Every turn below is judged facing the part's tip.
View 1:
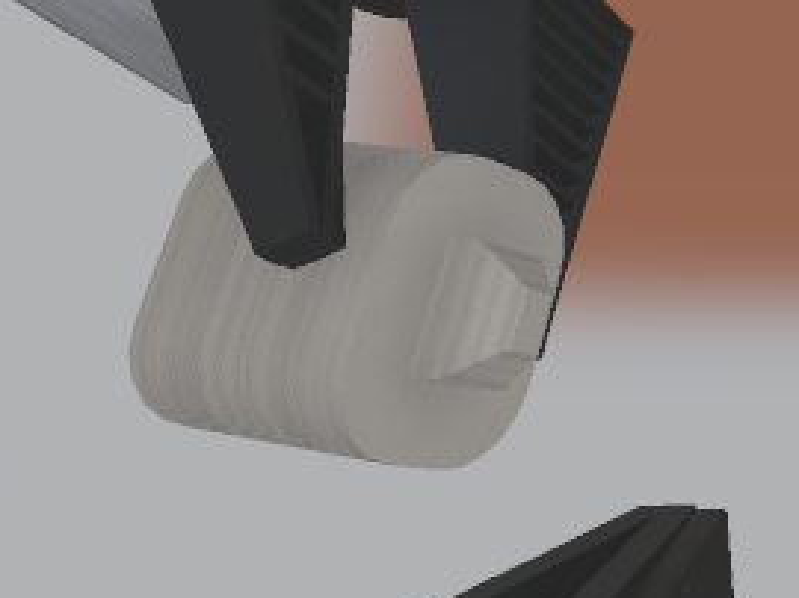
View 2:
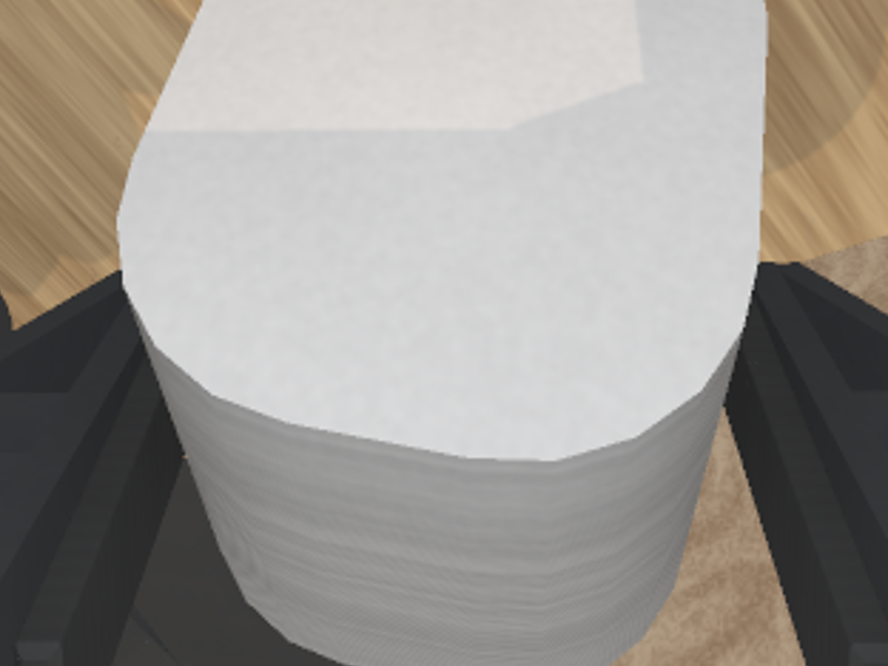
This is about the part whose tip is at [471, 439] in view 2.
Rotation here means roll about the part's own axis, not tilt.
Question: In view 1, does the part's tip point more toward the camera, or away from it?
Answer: toward

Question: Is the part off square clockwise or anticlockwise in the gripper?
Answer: anticlockwise
